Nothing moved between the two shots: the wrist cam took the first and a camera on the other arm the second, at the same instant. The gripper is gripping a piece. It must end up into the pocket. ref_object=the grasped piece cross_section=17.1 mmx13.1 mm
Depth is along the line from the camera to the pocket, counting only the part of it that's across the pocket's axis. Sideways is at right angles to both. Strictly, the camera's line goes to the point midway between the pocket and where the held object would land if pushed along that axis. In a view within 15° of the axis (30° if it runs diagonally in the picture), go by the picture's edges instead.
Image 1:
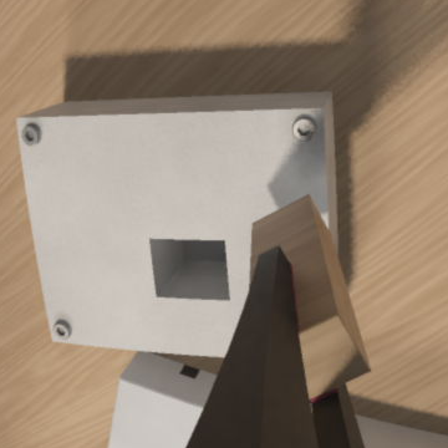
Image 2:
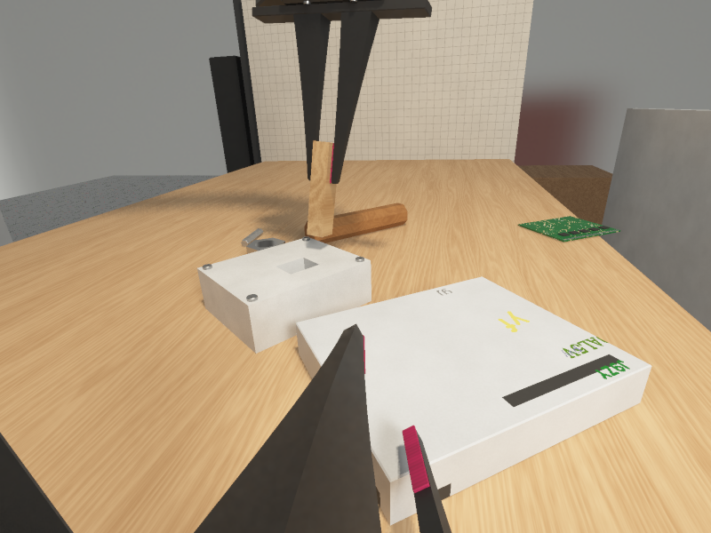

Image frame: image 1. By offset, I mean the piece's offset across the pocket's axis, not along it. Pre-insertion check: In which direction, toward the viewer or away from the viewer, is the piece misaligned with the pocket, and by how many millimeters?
Toward the viewer, 32.7 mm
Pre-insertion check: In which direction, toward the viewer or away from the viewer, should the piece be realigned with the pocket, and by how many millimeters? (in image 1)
Away from the viewer, 32.7 mm
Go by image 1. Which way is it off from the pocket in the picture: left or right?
Right
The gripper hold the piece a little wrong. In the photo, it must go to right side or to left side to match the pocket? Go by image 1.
Left side
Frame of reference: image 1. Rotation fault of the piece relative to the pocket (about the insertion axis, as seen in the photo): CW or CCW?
CCW
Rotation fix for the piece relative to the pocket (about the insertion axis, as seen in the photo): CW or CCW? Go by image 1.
CW
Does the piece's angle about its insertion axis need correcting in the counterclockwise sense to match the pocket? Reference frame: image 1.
No.
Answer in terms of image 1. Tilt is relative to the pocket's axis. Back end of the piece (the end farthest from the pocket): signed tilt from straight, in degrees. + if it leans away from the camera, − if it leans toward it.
-5°
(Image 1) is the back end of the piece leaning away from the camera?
no
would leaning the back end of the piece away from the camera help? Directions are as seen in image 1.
yes
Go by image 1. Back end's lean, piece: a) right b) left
a
